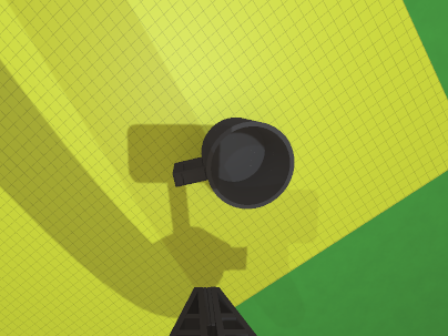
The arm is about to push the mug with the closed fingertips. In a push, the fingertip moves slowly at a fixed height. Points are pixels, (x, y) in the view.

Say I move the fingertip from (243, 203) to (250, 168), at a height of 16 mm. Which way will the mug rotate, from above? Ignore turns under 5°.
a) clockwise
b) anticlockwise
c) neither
b
